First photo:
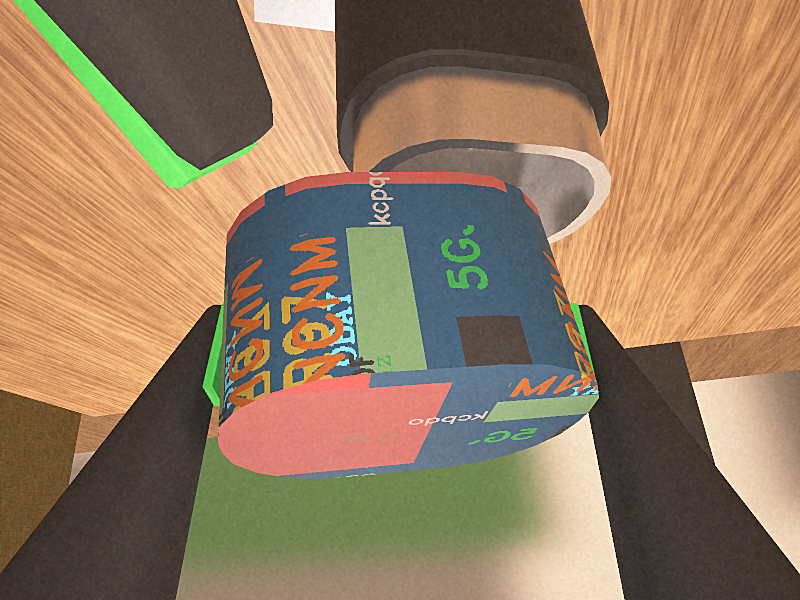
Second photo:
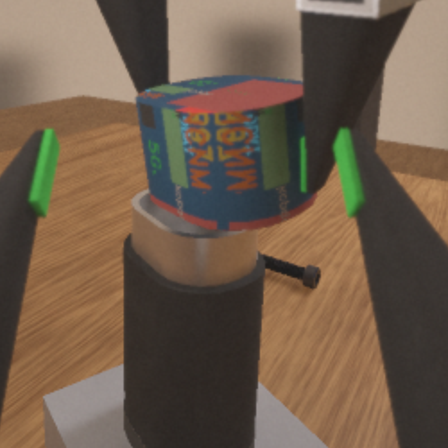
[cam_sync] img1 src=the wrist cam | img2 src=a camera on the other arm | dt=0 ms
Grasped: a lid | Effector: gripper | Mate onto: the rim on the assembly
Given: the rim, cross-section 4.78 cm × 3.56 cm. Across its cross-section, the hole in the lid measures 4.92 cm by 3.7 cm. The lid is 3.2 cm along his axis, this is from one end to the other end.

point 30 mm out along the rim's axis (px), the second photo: [195, 122]
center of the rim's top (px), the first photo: [481, 205]
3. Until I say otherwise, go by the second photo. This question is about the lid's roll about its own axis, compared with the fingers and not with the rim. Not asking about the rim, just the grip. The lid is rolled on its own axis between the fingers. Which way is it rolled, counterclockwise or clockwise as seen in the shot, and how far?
Clockwise, 7°
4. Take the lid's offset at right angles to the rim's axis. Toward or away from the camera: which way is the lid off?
Toward the camera
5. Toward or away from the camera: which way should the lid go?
Away from the camera
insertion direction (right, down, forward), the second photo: [-0.03, 0.97, 0.22]
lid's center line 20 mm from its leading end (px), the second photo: [223, 129]
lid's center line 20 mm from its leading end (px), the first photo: [401, 359]
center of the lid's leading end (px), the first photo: [386, 257]
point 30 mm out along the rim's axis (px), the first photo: [502, 355]
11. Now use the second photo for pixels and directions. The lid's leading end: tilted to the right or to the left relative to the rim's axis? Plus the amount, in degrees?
8 degrees right
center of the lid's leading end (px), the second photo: [229, 191]
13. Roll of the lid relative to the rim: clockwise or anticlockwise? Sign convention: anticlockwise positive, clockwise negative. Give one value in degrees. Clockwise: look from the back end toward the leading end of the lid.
3
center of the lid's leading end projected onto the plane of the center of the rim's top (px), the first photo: [383, 201]
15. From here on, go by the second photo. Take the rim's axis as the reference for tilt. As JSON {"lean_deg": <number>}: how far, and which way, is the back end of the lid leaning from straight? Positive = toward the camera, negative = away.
{"lean_deg": 3}
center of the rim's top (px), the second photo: [193, 207]
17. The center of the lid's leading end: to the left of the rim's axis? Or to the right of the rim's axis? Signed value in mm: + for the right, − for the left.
12
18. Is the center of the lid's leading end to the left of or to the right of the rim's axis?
right
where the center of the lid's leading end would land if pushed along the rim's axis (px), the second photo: [227, 227]
